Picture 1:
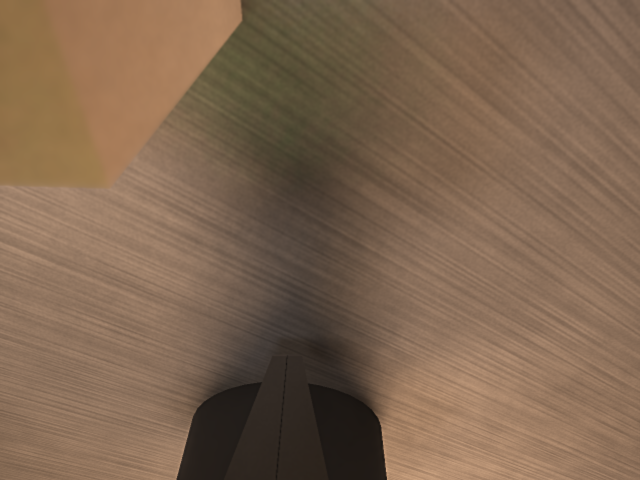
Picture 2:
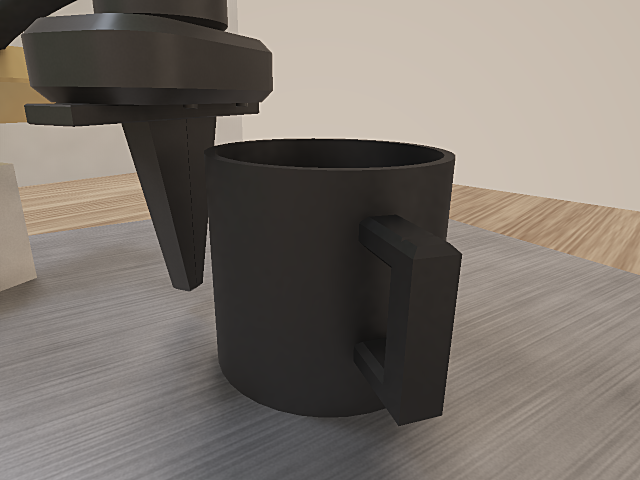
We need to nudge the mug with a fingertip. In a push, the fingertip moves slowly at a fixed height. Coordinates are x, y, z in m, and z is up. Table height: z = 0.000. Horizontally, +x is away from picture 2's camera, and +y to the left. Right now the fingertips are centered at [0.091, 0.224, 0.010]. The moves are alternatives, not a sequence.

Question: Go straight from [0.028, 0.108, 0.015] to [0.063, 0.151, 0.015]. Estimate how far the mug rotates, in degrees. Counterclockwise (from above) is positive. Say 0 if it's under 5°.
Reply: 16

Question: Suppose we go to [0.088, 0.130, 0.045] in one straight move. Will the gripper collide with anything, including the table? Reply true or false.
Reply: true

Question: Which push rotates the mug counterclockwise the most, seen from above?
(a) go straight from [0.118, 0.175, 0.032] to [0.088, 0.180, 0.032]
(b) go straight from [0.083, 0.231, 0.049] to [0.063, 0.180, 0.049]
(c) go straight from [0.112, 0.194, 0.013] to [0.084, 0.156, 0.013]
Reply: (a)
